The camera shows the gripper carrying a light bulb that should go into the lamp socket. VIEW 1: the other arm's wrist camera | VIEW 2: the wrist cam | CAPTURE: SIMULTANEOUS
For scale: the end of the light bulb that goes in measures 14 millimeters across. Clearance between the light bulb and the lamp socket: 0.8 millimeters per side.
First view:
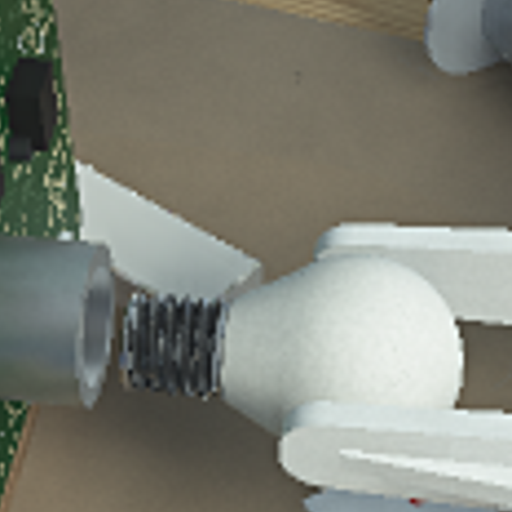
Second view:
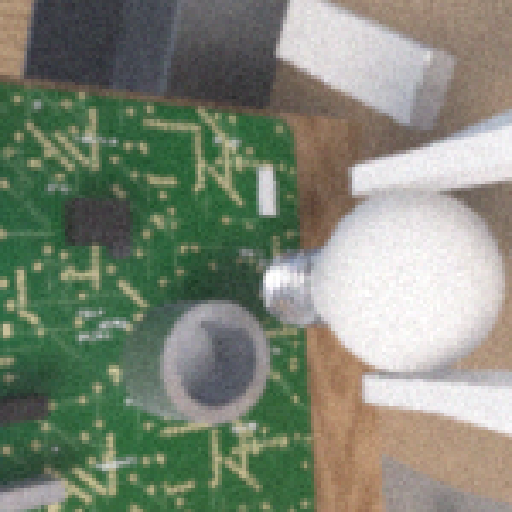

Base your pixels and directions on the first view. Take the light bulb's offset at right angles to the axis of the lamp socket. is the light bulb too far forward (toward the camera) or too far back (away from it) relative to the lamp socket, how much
too far back, 19.8 mm
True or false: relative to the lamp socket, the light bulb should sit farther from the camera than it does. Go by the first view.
False
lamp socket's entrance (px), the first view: (96, 324)
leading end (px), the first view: (130, 341)
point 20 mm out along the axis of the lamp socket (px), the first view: (250, 338)
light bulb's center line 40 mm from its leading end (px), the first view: (420, 367)
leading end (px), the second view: (292, 288)
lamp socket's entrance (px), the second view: (218, 362)
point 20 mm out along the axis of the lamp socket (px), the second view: (288, 366)
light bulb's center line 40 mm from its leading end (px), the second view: (453, 278)
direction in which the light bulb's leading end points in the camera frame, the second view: [-0.71, 0.05, 0.71]
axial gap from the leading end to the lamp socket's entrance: 0.7 mm
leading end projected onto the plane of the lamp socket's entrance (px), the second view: (290, 288)
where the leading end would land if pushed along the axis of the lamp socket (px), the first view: (124, 340)
